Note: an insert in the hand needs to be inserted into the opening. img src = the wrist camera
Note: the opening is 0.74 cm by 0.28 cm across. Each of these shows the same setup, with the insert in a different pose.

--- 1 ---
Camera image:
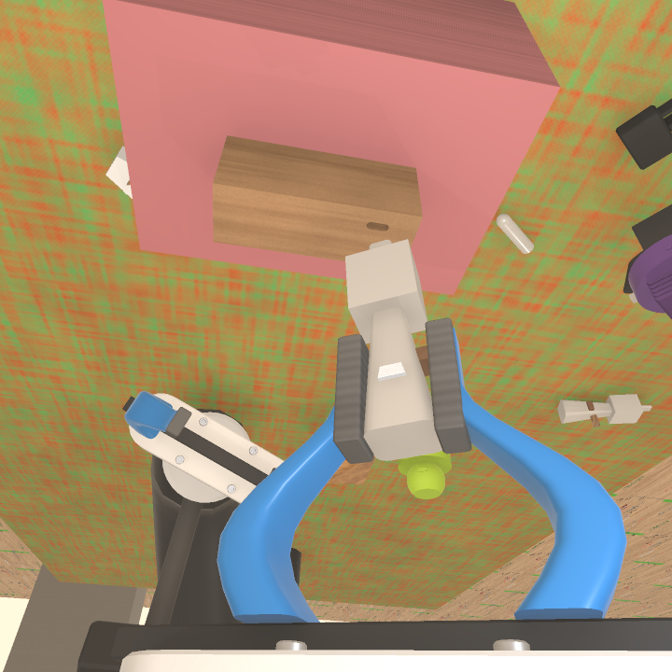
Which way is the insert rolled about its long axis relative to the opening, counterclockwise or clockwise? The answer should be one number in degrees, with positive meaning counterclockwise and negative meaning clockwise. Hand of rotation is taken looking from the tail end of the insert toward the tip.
29

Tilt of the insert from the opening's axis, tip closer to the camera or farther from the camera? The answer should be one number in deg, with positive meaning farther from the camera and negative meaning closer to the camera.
1

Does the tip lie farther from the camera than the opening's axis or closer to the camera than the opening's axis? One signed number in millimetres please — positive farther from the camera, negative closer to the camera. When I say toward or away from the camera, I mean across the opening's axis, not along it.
-1.6

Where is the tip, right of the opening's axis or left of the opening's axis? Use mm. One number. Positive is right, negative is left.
0.6

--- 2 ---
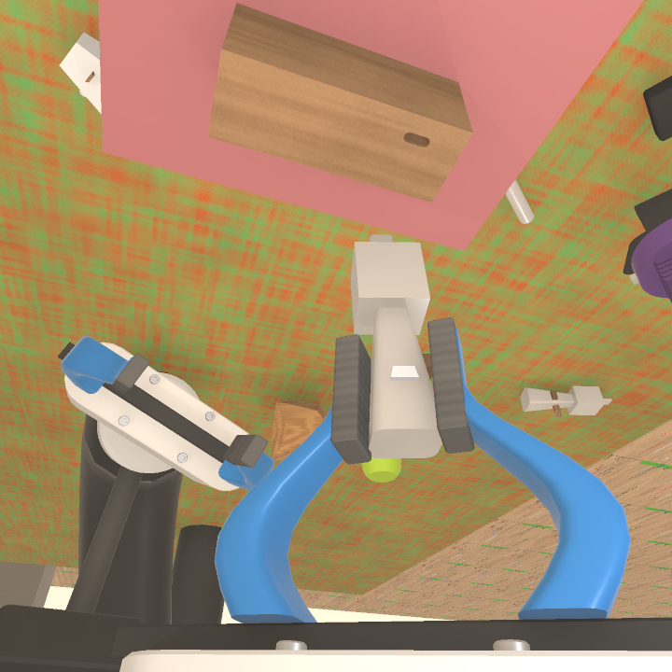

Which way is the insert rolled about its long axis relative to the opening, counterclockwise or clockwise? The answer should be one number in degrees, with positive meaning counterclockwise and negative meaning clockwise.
16

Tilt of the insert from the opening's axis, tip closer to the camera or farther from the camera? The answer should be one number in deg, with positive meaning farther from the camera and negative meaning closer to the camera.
-2

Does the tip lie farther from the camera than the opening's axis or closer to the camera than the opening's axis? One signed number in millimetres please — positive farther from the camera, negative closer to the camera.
27.8

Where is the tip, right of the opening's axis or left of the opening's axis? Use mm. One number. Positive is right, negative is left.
-12.8

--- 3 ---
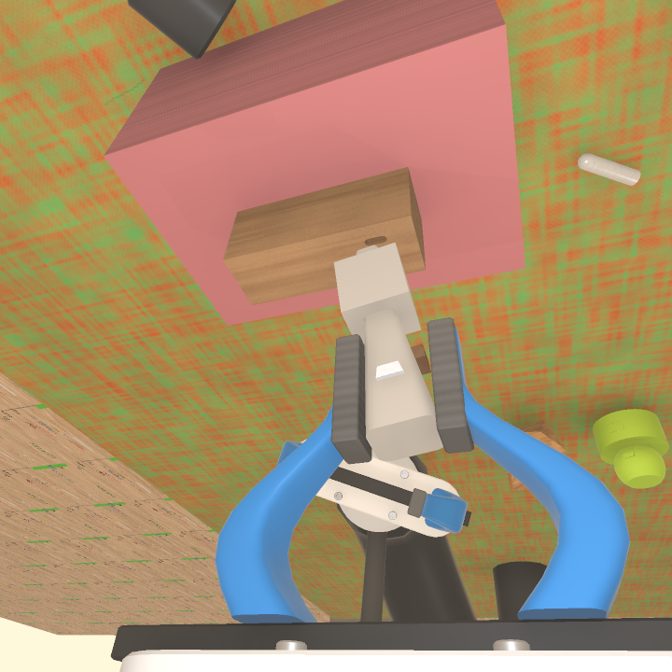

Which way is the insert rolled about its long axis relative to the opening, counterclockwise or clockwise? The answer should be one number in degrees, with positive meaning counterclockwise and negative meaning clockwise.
0

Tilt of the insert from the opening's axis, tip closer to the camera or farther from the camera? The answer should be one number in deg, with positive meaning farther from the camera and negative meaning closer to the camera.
2

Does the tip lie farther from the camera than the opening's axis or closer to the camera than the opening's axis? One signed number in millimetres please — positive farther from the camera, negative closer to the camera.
-2.8

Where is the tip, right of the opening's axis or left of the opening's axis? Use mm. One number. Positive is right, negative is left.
-2.7

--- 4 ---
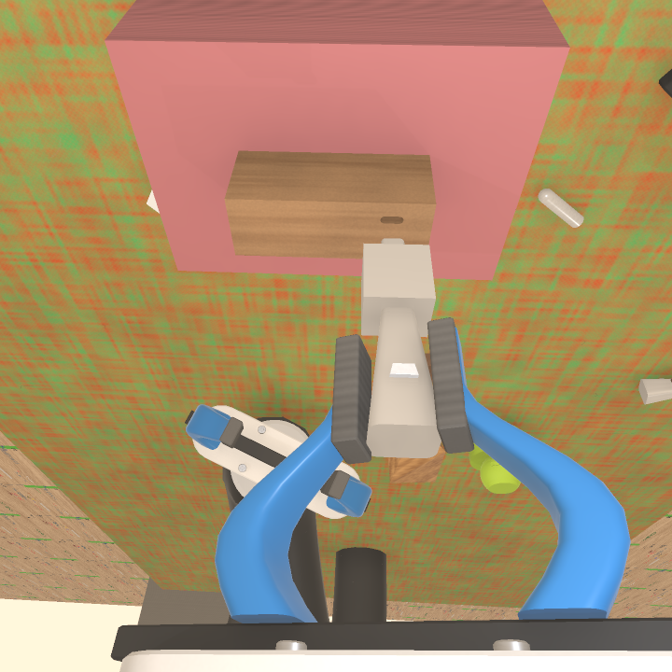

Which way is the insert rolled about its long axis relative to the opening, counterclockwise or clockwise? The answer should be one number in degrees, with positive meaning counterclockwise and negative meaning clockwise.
0

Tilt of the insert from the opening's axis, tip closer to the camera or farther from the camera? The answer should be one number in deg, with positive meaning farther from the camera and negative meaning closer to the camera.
0

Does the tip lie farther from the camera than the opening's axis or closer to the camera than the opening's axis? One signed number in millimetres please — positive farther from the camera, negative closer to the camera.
-0.1

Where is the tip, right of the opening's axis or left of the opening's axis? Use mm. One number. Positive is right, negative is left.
-0.1

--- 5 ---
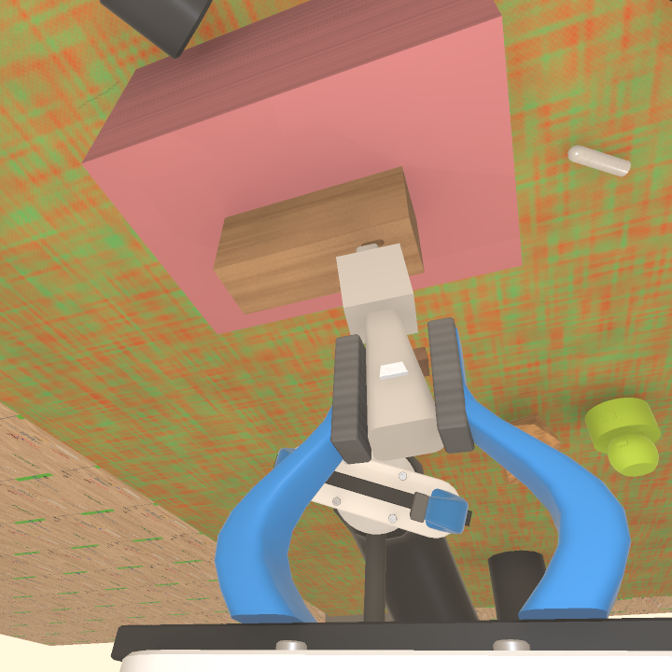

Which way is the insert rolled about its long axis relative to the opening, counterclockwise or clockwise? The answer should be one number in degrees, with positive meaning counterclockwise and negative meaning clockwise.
-8

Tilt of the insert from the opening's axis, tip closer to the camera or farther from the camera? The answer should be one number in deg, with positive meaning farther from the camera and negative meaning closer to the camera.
1

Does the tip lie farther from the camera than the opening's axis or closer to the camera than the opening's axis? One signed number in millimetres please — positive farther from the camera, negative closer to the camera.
-0.4

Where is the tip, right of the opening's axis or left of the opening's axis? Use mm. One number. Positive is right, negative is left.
-1.8

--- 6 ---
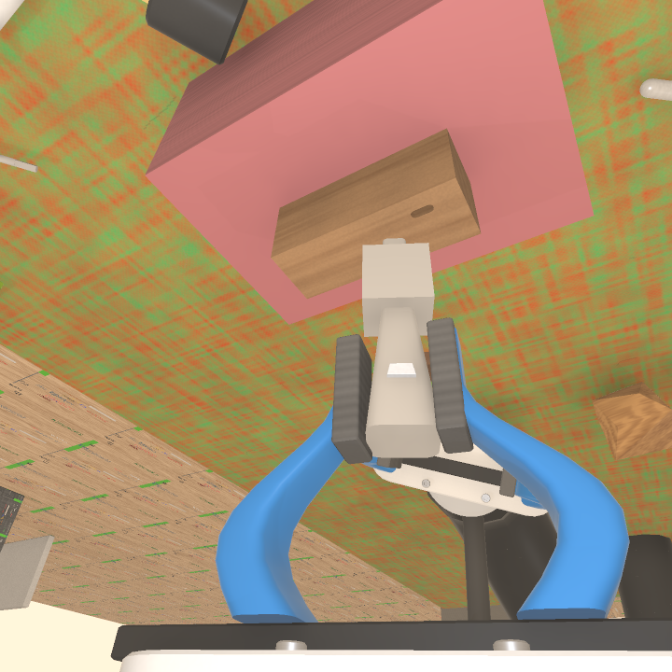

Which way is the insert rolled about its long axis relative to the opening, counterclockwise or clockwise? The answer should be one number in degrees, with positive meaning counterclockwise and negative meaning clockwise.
-25

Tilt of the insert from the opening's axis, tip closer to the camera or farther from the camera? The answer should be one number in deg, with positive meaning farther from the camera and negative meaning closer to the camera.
0

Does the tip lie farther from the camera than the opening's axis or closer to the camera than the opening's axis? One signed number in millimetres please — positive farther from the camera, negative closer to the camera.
3.5

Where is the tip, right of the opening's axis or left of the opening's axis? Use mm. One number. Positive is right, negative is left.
-9.2

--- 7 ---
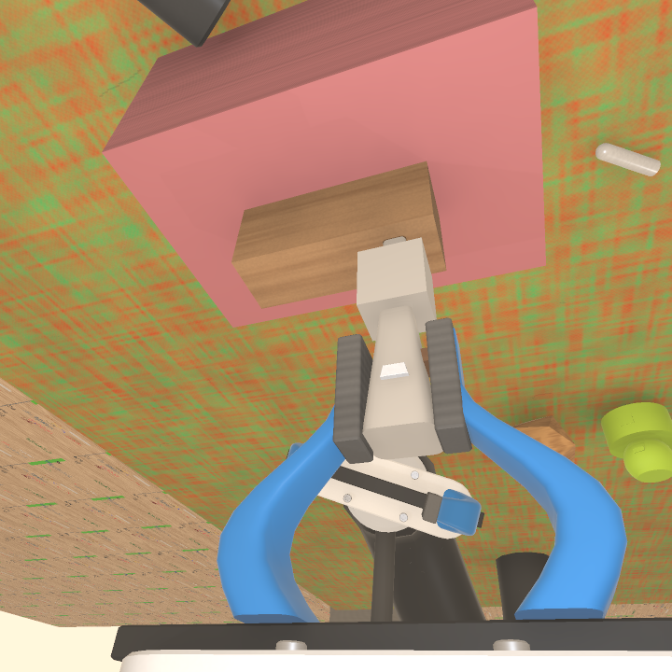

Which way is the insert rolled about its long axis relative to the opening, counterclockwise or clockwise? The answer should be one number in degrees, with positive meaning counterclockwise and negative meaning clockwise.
0

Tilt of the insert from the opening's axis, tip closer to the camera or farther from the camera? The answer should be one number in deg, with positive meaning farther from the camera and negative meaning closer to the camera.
0

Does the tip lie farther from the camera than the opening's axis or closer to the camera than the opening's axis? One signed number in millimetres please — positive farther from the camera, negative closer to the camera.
0.0

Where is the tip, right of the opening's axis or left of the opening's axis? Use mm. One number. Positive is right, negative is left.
0.0
